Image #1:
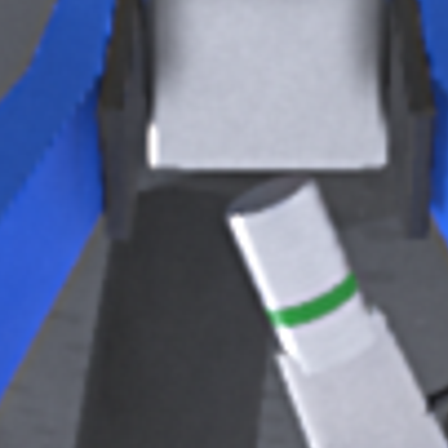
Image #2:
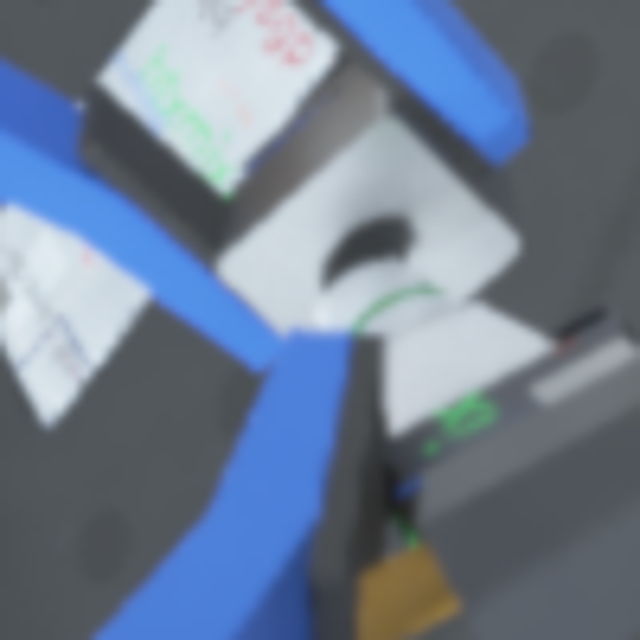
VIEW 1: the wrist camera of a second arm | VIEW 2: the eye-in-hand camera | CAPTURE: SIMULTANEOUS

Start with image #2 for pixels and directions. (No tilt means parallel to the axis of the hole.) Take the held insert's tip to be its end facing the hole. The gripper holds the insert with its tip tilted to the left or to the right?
The tip is tilted to the left.
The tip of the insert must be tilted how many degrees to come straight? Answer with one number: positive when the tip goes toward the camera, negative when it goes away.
+14°
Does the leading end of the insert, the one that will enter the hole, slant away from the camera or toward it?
away
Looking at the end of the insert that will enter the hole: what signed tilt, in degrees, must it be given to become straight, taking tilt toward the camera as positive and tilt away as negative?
14°
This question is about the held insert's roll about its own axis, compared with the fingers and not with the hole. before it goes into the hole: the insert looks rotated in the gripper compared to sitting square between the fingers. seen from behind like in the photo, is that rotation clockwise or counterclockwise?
counterclockwise
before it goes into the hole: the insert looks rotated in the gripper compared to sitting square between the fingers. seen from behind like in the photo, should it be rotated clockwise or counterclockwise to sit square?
clockwise
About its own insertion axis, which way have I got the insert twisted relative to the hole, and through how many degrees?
Clockwise, through 19 degrees.
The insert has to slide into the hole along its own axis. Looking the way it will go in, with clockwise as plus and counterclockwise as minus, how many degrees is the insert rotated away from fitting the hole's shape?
+19°
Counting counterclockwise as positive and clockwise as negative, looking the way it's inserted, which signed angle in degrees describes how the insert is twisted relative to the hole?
-19°
